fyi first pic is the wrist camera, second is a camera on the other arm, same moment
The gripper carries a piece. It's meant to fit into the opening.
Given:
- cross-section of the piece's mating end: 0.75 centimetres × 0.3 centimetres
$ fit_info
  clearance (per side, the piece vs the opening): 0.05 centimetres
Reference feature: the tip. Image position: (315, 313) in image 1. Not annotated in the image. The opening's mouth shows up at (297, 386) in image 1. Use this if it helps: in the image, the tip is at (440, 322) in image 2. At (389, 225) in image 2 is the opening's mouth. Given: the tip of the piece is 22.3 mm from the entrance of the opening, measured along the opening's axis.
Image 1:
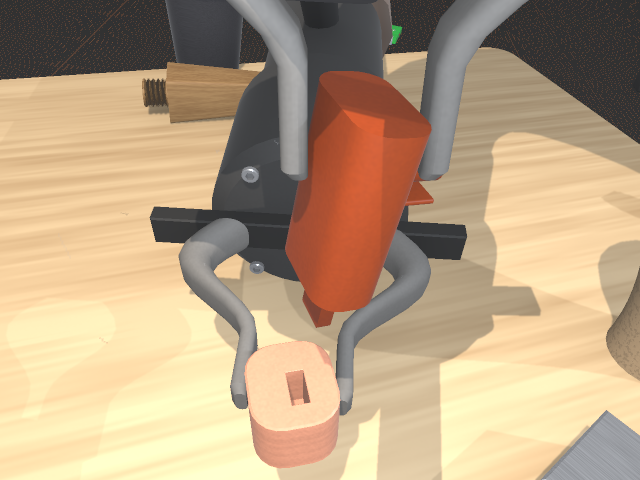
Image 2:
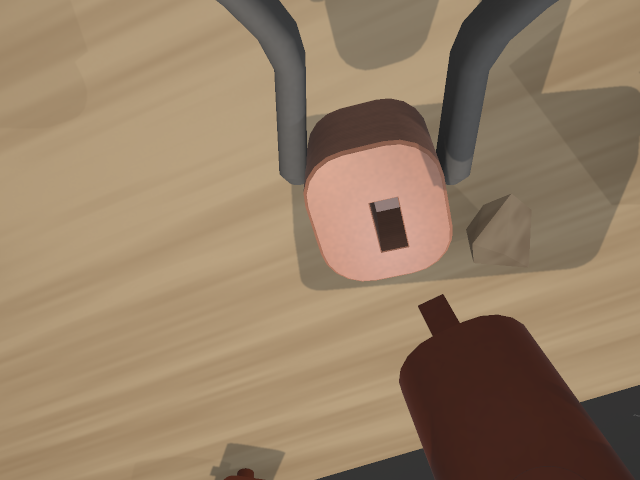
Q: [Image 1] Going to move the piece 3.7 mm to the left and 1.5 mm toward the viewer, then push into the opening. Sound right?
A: Not yet. Swing the piece's tail end 10° to the left, pivoting on its tip. Roll it 10° clockwise, as seen from its tail end. Then make that move, and guide it straight in.
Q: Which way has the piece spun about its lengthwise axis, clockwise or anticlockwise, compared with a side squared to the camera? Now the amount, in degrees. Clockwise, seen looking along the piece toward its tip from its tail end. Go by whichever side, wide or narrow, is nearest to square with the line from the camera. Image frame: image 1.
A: anticlockwise, 33°
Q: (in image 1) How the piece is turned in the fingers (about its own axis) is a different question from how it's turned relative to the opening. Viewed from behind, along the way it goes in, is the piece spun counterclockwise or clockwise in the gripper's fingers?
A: counterclockwise
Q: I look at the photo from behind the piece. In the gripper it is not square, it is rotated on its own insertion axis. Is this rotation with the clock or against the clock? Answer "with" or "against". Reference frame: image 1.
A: against
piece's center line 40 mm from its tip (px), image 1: (365, 131)
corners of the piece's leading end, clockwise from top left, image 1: (301, 300), (315, 298), (330, 326), (315, 328)
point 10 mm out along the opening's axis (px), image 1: (297, 358)
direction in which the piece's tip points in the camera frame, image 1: [-0.19, 0.76, 0.62]
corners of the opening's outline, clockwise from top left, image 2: (369, 203), (397, 197), (408, 246), (381, 252)
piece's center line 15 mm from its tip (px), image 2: (498, 431)
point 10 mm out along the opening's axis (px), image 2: (395, 267)
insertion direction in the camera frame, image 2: [0.02, -0.56, 0.83]
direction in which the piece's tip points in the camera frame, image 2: [-0.16, -0.51, 0.84]
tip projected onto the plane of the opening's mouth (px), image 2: (415, 215)
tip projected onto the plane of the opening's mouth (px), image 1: (314, 380)
